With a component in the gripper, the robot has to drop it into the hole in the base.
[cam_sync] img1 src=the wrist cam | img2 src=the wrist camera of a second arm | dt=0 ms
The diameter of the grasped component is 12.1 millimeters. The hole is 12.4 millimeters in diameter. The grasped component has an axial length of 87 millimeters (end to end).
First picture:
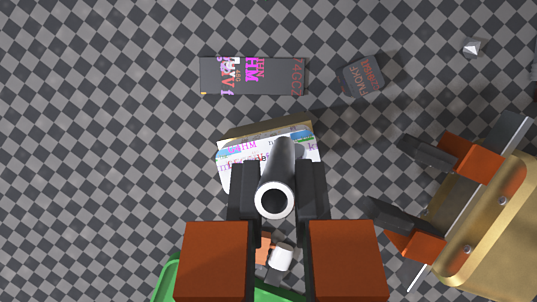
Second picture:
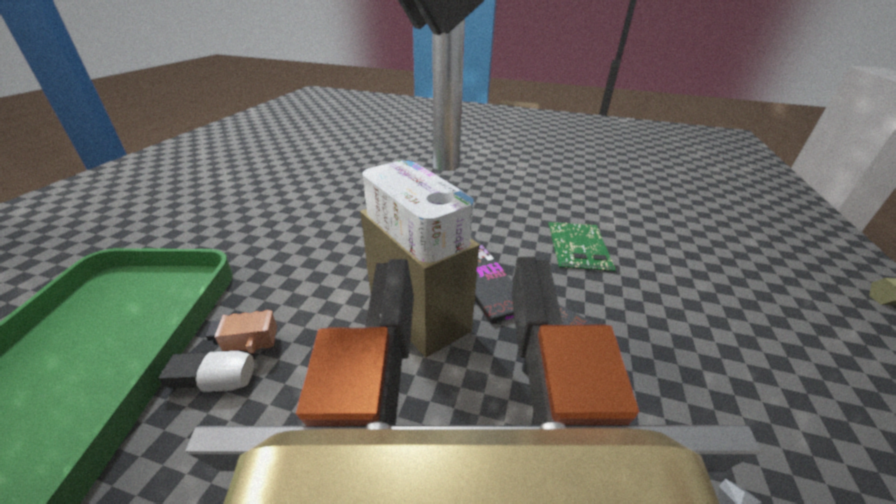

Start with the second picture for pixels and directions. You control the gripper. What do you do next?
Swing the component's tail end 3° to the near side, pivoting on its leading end. Shift the component 2.8 mm left and 9.5 mm to the near side. Then push it straight in.
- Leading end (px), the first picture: (283, 146)
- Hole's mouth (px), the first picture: (296, 153)
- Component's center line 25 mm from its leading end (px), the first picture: (282, 156)
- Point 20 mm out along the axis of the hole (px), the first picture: (298, 162)
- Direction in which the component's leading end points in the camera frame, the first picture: [0.08, -0.20, 0.98]
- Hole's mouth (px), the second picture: (439, 198)
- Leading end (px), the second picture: (446, 166)
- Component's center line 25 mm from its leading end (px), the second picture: (447, 108)
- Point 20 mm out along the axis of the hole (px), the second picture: (440, 155)
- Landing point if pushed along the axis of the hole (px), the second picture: (446, 189)
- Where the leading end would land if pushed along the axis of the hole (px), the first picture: (283, 142)
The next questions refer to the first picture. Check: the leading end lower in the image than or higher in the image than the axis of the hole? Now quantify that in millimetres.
6.3 mm higher
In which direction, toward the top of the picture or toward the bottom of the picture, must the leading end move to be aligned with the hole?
Down
